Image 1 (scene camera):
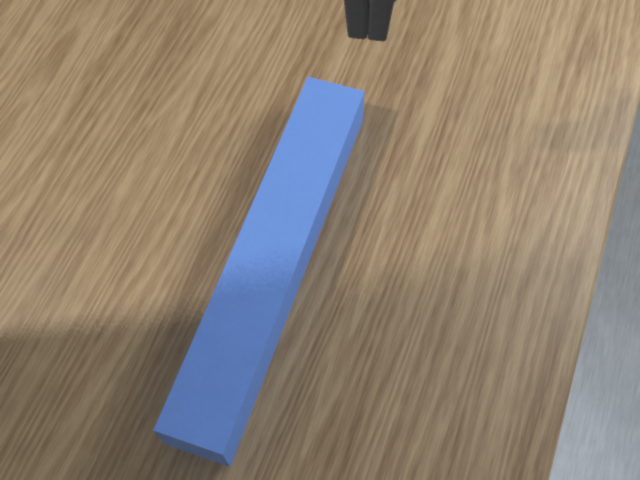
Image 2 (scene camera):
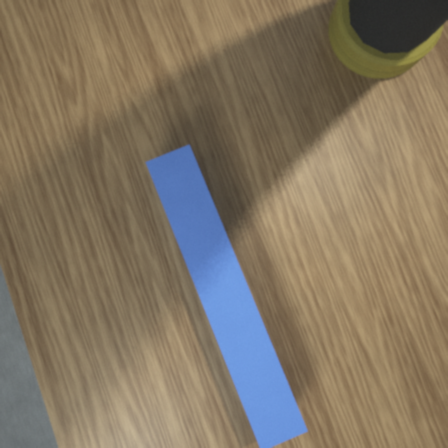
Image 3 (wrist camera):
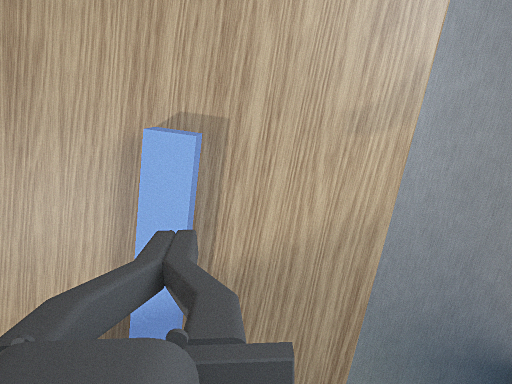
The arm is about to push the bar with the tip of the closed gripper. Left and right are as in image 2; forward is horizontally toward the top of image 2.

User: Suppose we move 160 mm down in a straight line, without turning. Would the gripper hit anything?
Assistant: Yes
